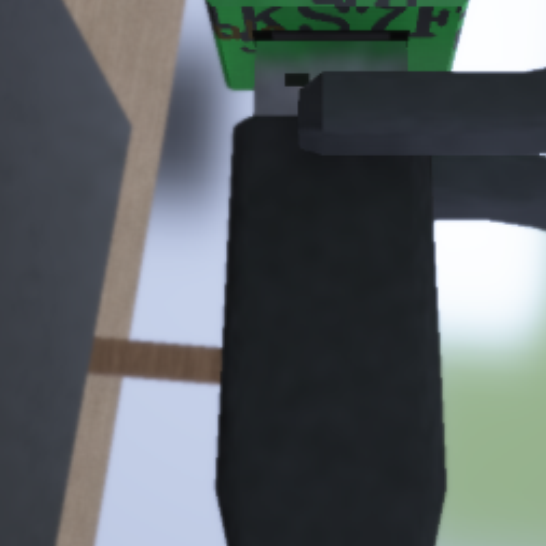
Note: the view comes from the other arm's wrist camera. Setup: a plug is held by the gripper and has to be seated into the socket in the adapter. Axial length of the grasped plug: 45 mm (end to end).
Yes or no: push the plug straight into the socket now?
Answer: Yes. It's lined up and straight, so push it straight in.
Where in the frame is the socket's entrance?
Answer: (331, 44)
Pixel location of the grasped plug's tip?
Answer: (331, 51)
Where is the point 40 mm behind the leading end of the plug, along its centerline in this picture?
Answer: (331, 501)
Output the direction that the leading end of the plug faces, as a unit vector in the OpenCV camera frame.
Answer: [0.00, -0.92, 0.38]
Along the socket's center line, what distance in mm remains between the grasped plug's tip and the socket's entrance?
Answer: 1 mm
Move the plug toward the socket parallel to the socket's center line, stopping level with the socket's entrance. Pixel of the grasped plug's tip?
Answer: (331, 44)
